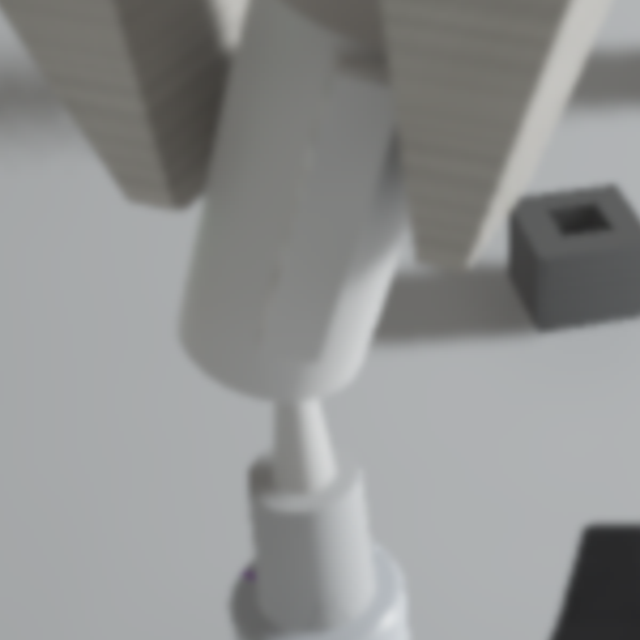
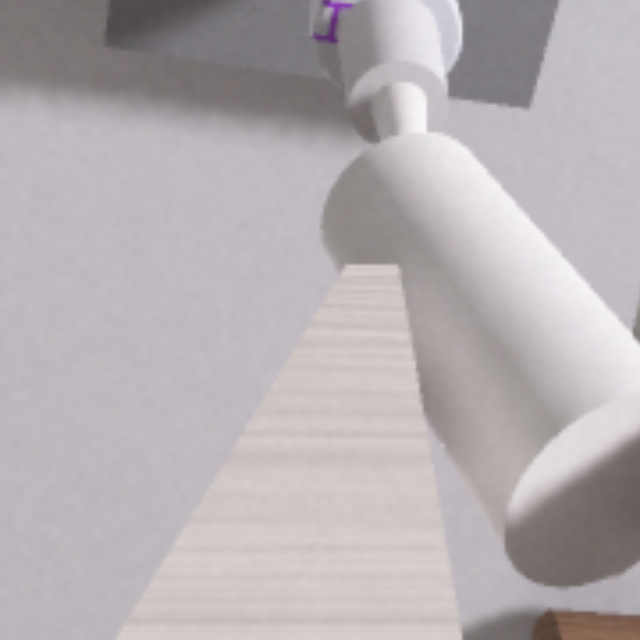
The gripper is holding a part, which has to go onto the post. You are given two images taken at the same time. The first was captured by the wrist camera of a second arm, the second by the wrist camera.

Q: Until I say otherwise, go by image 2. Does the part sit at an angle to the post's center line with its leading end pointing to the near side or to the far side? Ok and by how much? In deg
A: Near side, 3 degrees

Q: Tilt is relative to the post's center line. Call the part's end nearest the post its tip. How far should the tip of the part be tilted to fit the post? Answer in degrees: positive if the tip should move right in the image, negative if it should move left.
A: +18°

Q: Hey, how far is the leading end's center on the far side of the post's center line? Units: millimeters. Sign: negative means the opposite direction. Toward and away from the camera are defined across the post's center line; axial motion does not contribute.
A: 1

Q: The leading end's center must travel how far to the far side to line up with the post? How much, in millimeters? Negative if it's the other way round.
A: -1
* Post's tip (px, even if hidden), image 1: (293, 385)
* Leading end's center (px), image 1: (270, 337)
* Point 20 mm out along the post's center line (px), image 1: (272, 202)
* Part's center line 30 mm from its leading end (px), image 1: (348, 63)
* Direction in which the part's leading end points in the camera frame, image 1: [-0.35, 0.71, 0.61]
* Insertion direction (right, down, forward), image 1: [-0.05, 0.81, 0.59]
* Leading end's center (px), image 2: (402, 207)
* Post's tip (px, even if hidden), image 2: (407, 161)
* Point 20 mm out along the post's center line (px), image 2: (427, 288)
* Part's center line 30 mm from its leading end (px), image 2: (560, 424)
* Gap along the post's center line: 6 mm
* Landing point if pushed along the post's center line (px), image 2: (396, 172)
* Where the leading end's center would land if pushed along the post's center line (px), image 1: (277, 391)

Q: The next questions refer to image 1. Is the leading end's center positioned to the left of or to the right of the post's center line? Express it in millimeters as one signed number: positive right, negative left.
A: -1

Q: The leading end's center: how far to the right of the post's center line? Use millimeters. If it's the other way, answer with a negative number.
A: -1
